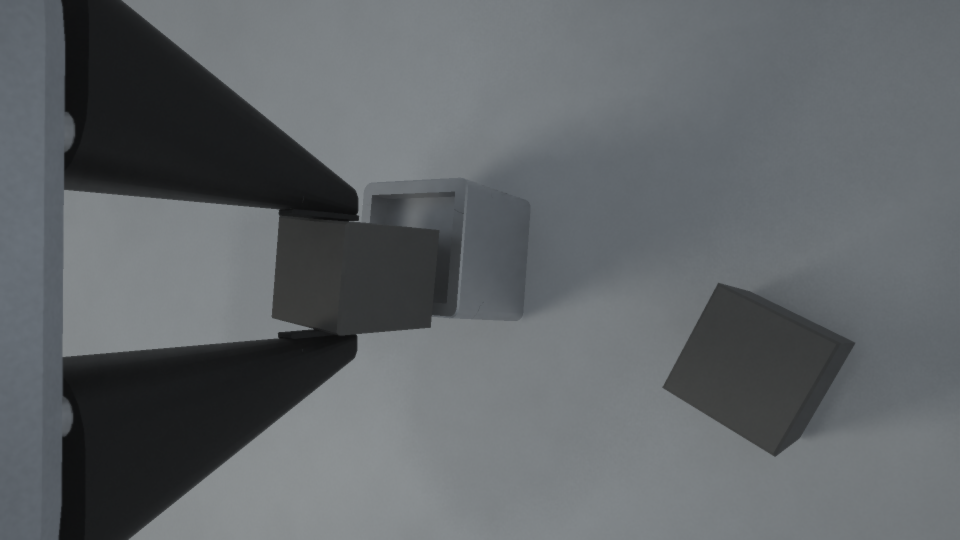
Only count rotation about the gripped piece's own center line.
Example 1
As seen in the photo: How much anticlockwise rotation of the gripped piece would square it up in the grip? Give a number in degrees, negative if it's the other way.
6
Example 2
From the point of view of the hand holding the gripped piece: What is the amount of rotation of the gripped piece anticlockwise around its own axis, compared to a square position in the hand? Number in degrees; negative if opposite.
-6
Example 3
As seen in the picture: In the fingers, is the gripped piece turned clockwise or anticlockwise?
clockwise
